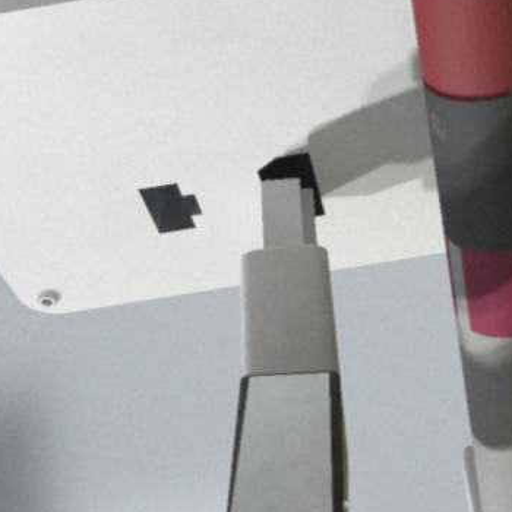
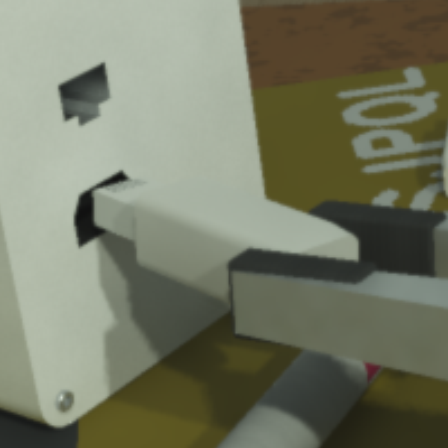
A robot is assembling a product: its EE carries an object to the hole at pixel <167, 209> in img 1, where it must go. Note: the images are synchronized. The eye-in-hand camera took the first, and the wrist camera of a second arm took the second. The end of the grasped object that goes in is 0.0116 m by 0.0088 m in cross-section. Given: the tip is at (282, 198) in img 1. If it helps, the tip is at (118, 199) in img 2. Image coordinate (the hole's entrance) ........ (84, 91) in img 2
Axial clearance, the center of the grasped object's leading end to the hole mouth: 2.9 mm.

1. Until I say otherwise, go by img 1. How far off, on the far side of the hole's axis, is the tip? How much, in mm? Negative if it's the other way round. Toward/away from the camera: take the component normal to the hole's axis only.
-7.3
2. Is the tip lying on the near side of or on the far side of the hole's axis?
near side
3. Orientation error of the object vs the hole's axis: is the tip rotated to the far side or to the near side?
near side
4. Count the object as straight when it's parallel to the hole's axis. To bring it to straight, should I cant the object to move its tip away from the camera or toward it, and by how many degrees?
Tip away from the camera, 8.8°
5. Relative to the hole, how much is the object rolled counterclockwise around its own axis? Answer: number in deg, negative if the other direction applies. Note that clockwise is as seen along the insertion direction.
-8.2
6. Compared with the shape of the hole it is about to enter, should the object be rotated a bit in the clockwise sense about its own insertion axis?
No
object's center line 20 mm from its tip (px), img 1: (288, 297)
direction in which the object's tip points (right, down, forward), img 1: [-0.12, -0.79, 0.61]
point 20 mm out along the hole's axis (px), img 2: (168, 107)
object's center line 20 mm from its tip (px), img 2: (188, 227)
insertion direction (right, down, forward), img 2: [-0.82, -0.16, 0.55]
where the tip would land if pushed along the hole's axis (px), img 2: (107, 197)
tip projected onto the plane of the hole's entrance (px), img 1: (282, 187)
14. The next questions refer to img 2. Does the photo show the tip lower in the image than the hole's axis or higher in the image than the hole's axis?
lower
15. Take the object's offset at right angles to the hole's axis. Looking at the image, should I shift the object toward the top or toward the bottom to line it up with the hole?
Shift it toward the top of the image.
